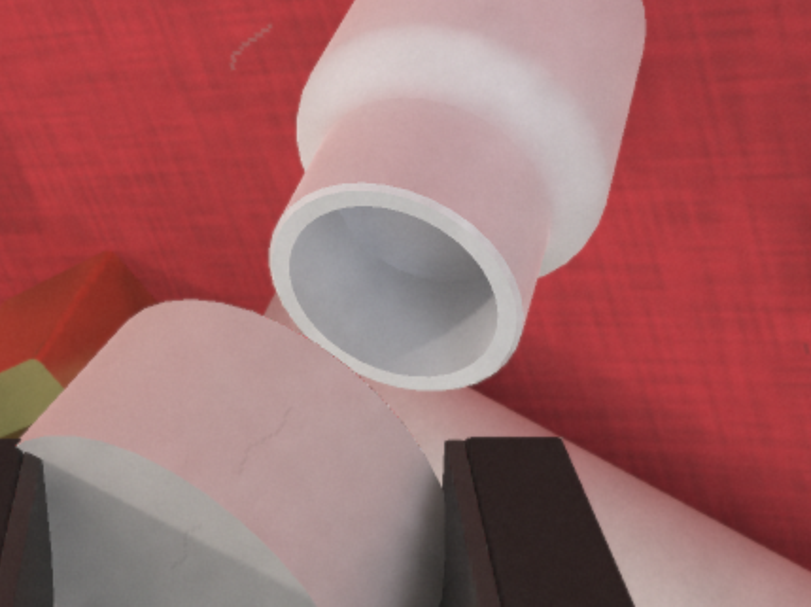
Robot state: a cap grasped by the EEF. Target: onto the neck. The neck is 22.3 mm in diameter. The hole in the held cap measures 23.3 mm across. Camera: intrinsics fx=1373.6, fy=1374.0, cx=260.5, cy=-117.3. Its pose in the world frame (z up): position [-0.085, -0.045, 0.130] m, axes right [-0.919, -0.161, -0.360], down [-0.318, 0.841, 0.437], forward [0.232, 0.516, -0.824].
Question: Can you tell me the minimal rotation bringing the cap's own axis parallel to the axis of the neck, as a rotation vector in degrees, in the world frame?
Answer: [1, -9, 0]
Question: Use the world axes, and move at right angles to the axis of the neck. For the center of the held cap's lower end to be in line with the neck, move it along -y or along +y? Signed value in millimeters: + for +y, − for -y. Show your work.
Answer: Move right ≈ 3.1 mm, along [-1.00, 0.08, 0.00]
Move farther from the camera ≈ 6.1 mm, along [0.08, 1.00, 0.00]
y: 3.1 × 0.08 + 6.1 × 1.0 = 6.3 mm
So: 6.3
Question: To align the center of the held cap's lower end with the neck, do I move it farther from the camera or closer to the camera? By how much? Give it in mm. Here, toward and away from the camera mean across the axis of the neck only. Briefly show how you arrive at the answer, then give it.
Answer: Leading end at [271, 465], neck at [390, 293]
Gap along the axis ≈ 24.8 mm
Pushed straight on, it lands at [377, 228]
Its miss has a component of 52.9 px closer to the camera
Scale that way ≈ 8.66 px/mm
Offset = 52.9 / 8.66 = 6.1 mm
So: 6.1 mm farther
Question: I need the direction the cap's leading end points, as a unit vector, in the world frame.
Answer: [-0.16, -0.02, -0.99]
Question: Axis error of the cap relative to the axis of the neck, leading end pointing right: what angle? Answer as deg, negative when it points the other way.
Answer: 9
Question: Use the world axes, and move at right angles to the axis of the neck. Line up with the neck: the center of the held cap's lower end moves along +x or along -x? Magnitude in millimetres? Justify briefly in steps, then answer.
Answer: Move right ≈ 3.1 mm, along [-1.00, 0.08, 0.00]
Move farther from the camera ≈ 6.1 mm, along [0.08, 1.00, 0.00]
x: 3.1 × -1.0 + 6.1 × 0.08 = -2.6 mm
So: 2.6 mm -x
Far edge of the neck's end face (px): [356, 372]
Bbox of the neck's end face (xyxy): [272, 191, 515, 389]
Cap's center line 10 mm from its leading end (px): [190, 581]
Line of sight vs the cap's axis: 56 deg
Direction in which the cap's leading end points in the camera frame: [0.51, -0.40, 0.76]
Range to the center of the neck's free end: 12.2 cm
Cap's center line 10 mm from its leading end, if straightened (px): [213, 593]
